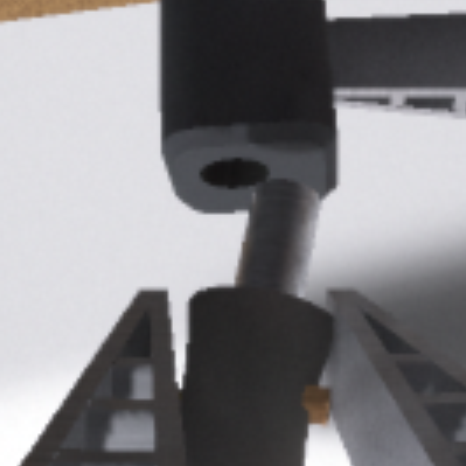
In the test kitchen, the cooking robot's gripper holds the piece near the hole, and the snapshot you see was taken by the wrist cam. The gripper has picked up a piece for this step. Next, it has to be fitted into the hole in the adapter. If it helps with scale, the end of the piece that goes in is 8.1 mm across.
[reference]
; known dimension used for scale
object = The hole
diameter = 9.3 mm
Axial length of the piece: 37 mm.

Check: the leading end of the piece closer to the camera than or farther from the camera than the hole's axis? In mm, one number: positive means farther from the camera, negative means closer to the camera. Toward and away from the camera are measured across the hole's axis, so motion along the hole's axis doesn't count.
-12.2
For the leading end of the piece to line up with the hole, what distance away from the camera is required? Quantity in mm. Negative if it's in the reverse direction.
+12.2
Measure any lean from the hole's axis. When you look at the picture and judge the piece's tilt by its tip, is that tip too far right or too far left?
The tip is too far right.
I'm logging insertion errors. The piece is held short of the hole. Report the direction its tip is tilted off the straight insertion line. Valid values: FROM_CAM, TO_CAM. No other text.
FROM_CAM
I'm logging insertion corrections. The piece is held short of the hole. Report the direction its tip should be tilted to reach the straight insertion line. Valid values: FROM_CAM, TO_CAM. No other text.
TO_CAM
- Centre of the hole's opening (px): (234, 173)
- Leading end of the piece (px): (287, 195)
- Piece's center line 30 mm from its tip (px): (238, 437)
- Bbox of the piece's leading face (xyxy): [255, 179, 319, 210]
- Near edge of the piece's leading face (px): (288, 179)
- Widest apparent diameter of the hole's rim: 70 px
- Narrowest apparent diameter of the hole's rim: 30 px
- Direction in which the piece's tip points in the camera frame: [0.22, -0.83, 0.52]
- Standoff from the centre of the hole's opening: 9.0 mm
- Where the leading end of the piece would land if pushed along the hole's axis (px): (283, 128)
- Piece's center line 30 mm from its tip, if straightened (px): (300, 445)
